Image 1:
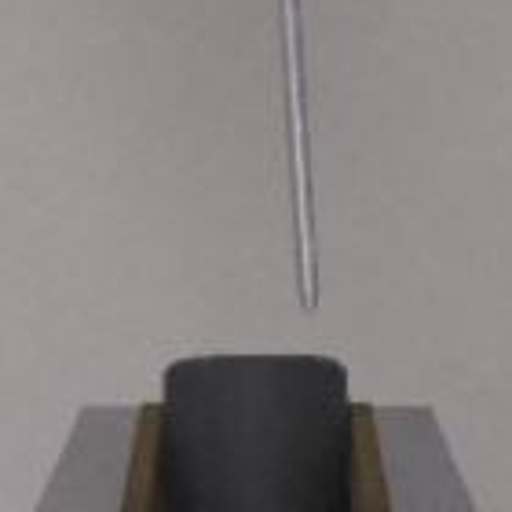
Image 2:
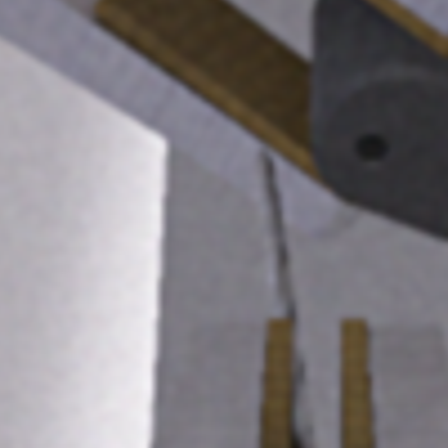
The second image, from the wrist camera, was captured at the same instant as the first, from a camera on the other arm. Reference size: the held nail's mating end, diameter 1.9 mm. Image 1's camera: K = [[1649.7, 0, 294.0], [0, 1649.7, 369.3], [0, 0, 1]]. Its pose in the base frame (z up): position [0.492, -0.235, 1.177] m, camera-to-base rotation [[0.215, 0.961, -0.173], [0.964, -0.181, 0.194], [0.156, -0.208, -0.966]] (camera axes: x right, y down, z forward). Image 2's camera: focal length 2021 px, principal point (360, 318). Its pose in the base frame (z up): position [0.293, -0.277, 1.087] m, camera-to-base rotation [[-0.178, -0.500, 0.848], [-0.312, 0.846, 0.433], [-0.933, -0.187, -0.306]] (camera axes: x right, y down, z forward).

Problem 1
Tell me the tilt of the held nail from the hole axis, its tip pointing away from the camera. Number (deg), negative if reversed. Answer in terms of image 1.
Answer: -5
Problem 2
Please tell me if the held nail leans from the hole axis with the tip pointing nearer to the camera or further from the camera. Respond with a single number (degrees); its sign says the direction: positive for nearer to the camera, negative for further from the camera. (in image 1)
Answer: 5
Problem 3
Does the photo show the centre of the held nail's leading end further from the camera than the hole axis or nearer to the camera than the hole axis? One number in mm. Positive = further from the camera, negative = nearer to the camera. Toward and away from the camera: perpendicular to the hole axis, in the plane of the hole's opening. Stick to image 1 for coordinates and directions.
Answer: -10
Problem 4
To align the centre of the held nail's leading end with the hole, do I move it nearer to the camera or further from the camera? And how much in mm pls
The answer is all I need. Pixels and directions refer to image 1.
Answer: further, 10 mm
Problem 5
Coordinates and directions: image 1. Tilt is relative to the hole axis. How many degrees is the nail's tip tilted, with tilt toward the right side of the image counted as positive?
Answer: 3°
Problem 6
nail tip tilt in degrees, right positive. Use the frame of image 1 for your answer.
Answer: 3
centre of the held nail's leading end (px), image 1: (310, 323)
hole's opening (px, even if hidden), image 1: (270, 360)
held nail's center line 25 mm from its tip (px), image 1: (292, 51)
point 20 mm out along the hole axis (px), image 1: (267, 147)
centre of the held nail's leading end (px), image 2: (262, 148)
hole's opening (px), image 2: (372, 150)
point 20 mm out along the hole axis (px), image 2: (377, 277)
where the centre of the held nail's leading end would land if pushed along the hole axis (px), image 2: (262, 136)
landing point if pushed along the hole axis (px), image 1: (310, 347)
